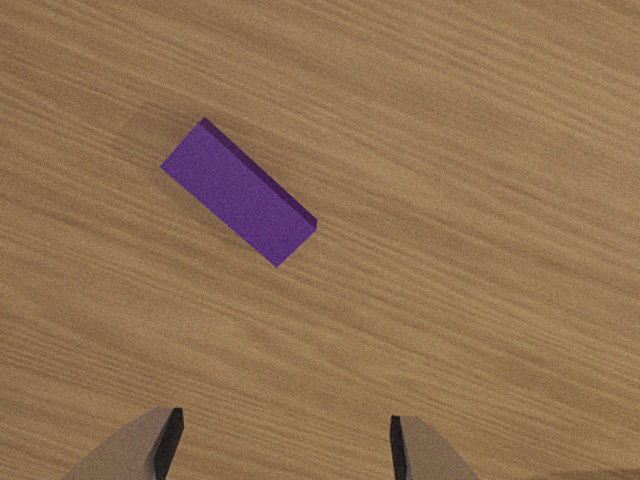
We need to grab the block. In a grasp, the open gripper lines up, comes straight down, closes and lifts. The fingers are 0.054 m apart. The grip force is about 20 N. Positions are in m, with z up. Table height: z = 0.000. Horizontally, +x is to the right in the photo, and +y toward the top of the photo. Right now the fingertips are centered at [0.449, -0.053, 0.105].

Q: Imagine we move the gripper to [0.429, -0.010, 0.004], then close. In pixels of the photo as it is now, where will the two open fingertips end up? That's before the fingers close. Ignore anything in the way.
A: [190, 161] and [323, 165]

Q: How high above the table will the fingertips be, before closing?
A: 0.004 m

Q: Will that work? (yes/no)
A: no

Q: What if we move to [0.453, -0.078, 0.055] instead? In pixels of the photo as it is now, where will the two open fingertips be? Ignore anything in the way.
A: [238, 377] and [385, 382]

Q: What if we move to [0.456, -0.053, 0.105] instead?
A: [211, 417] and [417, 425]

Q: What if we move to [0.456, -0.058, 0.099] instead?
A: [216, 418] and [412, 425]

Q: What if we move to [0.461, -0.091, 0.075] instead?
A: [252, 448] and [412, 453]

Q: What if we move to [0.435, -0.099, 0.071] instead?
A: [181, 453] and [333, 459]

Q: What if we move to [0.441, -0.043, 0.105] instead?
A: [149, 386] and [360, 393]

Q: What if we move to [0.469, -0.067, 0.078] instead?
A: [273, 395] and [443, 401]
